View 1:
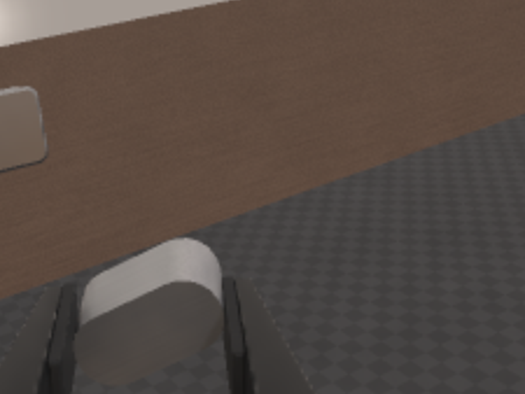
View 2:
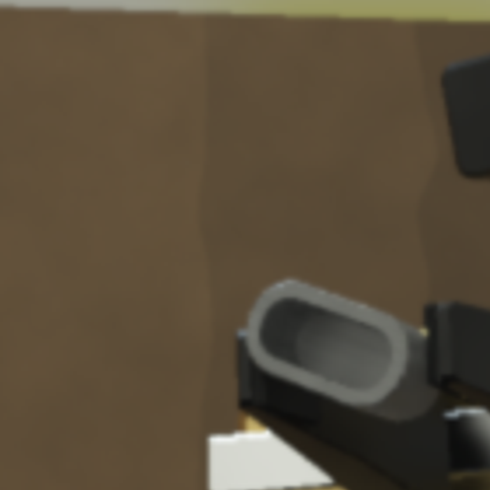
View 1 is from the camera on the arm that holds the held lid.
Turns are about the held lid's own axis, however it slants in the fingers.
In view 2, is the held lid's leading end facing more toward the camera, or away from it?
toward

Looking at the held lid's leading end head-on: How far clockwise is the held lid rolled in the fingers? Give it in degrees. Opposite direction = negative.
26
